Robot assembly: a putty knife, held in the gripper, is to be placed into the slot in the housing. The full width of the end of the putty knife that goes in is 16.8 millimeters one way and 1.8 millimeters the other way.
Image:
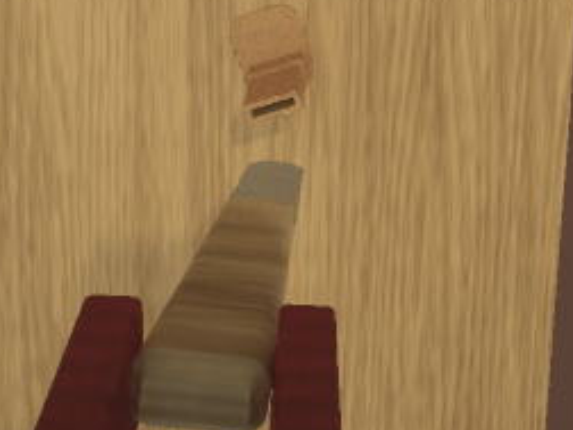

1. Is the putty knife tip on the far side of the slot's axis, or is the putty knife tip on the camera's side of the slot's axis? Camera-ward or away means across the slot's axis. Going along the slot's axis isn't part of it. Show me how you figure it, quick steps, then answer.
Tip at (278, 163), slot at (272, 107)
Gap along the axis ≈ 50.0 mm
Pushed straight in, it lands at (285, 103)
Its miss has a component of 6.7 px towards the camera
Scale that way ≈ 2.36 px/mm
Offset = 6.7 / 2.36 = 2.8 mm
Final answer: camera's side
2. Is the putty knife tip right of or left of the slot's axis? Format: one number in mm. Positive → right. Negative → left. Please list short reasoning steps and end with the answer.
Tip at (278, 163), slot at (272, 107)
Gap along the axis ≈ 50.0 mm
Pushed straight in, it lands at (285, 103)
Its miss has a component of 12.4 px right
Scale that way ≈ 2.45 px/mm
Offset = 12.4 / 2.45 = 5.1 mm
Final answer: 5.1
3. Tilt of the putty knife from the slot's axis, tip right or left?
right
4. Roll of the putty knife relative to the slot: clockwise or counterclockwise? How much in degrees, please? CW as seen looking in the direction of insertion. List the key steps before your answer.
Across its tip, its midline runs from (264, 161) to (291, 164)
Matched to the slot, that would run from (265, 167) to (291, 159)
So it's rolled about 22° clockwise
Final answer: 22° clockwise
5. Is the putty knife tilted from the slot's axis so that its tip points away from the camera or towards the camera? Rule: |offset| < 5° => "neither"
away
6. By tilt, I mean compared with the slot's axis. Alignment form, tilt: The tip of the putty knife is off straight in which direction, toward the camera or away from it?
The tip is off straight by 15° away from the camera.
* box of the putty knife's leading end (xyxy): [264, 160, 291, 166]
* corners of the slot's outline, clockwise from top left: (249, 110), (292, 97), (295, 105), (252, 118)
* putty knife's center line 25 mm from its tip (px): (271, 183)
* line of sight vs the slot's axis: 23°
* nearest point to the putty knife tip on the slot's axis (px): (261, 169)
